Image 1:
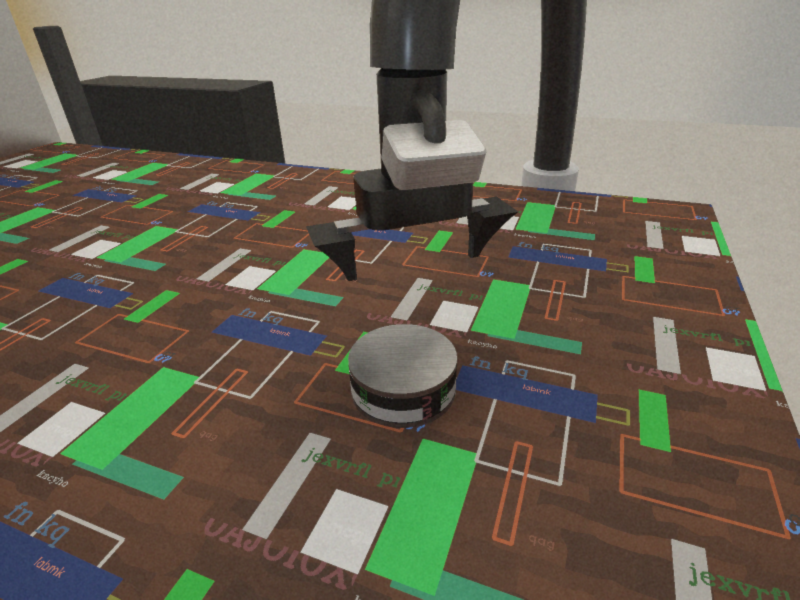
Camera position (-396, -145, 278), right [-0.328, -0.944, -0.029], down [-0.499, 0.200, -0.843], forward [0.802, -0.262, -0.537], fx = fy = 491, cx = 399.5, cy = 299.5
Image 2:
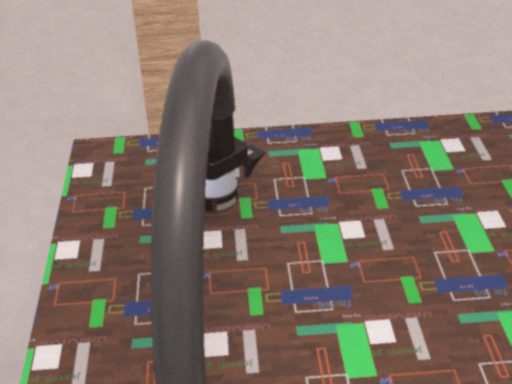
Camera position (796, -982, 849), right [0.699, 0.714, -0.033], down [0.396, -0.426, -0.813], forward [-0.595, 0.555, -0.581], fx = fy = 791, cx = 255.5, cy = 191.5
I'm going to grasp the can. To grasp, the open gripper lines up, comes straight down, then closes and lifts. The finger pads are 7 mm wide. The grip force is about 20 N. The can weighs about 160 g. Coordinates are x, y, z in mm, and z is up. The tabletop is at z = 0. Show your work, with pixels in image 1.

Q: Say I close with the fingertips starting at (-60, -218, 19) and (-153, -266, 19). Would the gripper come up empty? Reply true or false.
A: Open fingertips: (361, 341) and (457, 397)
Their height above the table: 19 mm
Way in: clear.
The fingers overlap it by 16 mm from their tips.
Width at the pads: 84 mm
Once gripped, the pads press on it head-on.
Weight: about 160 g
Center of mass: (402, 372), 5 mm horizontally from the middle of where it's gripped
The pads can hold that.
Answer: false
